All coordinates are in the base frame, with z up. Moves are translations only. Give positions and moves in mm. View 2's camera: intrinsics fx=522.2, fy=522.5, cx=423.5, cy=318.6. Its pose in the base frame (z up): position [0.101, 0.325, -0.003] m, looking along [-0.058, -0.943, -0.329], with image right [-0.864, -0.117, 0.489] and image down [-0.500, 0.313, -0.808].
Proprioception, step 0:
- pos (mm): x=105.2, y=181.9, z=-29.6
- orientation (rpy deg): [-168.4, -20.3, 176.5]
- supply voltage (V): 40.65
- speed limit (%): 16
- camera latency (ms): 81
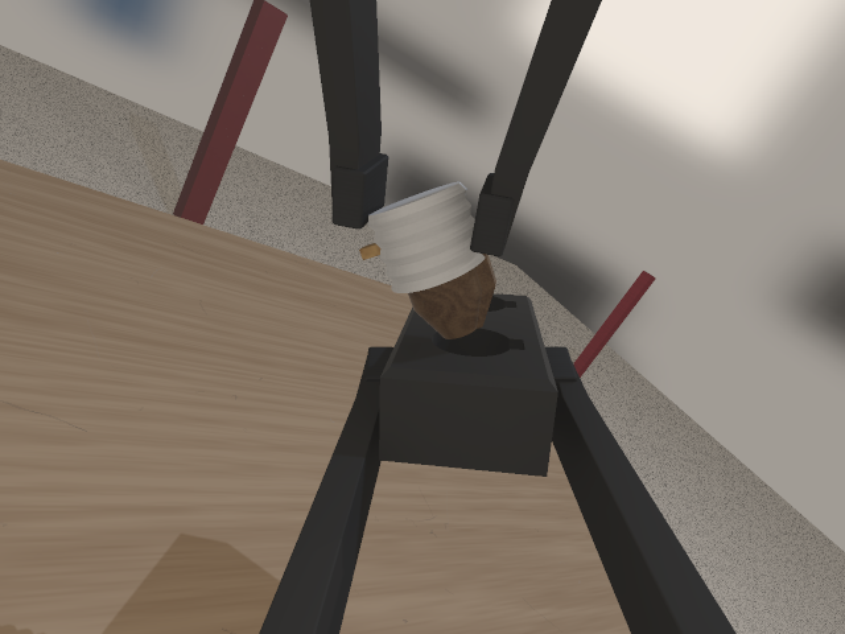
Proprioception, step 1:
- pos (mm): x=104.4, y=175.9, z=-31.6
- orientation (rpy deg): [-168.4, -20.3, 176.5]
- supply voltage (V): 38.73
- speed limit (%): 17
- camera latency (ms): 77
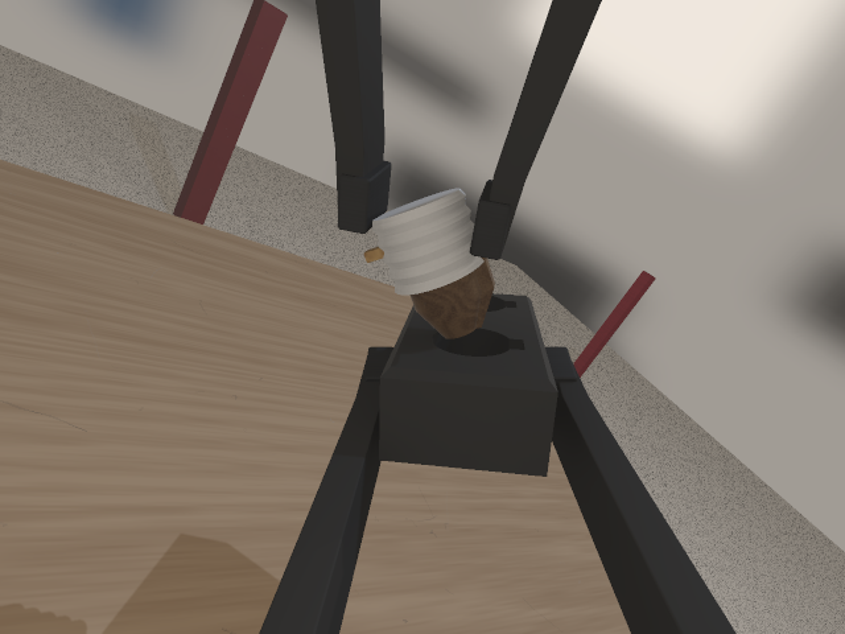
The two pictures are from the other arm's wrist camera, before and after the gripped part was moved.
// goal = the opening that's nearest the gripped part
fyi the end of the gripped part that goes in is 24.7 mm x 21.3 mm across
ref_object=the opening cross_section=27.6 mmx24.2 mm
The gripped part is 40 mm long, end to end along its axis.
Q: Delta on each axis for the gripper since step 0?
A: x=-0.8, y=-6.0, z=-2.0
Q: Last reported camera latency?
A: 77 ms
